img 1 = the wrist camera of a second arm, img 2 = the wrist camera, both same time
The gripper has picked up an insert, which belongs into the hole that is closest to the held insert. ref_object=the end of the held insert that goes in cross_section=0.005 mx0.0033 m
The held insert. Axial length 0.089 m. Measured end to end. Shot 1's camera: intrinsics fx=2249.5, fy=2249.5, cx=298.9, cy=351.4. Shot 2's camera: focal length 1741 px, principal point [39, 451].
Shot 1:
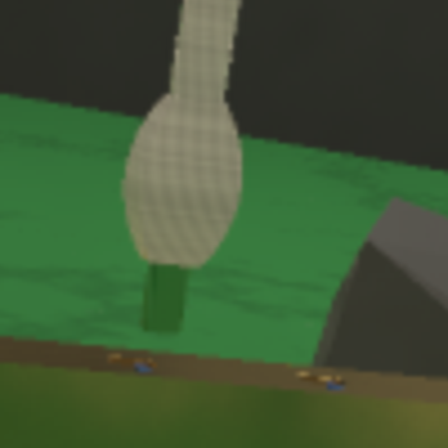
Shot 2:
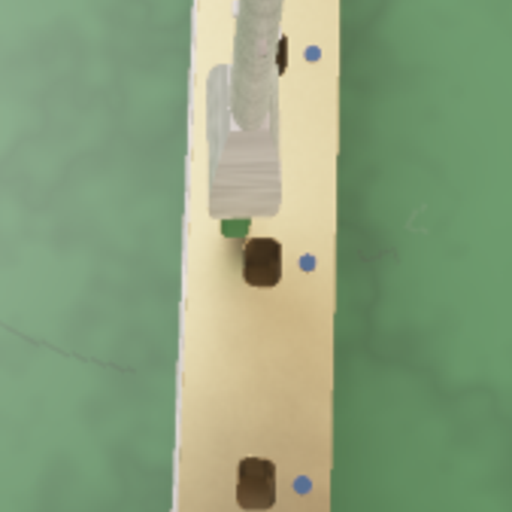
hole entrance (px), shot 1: [132, 361]
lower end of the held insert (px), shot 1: [159, 330]
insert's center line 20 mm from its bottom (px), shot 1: [184, 172]
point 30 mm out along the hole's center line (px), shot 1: [169, 120]
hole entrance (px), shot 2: [262, 261]
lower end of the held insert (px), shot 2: [234, 216]
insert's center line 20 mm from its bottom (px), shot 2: [243, 139]
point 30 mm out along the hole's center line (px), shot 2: [282, 150]
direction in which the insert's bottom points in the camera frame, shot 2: [0.06, 0.25, 0.97]
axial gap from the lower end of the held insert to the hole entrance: 3.6 mm
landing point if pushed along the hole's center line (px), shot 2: [232, 229]
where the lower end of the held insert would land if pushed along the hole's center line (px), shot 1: [155, 358]
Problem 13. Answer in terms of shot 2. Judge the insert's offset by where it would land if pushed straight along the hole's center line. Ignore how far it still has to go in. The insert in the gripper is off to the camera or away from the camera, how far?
Away from the camera, 3.3 mm.
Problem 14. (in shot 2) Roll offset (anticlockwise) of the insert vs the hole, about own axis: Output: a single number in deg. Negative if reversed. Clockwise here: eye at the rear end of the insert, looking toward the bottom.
3
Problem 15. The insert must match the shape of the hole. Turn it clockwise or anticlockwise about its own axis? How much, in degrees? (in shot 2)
3 degrees clockwise
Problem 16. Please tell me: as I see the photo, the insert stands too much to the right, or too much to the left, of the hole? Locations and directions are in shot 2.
Too much to the left
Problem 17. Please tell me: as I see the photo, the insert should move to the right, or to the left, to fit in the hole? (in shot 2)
To the right
